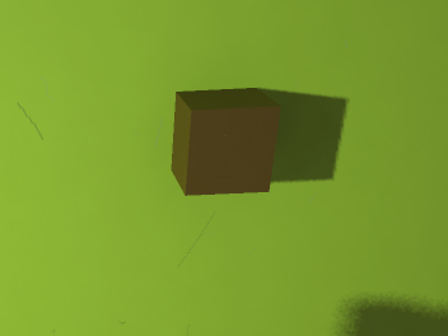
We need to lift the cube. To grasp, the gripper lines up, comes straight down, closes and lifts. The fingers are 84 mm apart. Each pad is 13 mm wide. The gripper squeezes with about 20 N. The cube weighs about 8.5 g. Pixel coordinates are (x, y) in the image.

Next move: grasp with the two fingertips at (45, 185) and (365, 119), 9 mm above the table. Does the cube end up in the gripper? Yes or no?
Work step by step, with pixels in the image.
Way in: clear.
The fingers overlap it by 13 mm from their tips.
Width at the pads: 22 mm
Once gripped, the pads press on it head-on.
Weight: about 8.5 g
Center of mass: (221, 140), 4 mm horizontally from the middle of where it's gripped
The pads can hold that.
Answer: Yes
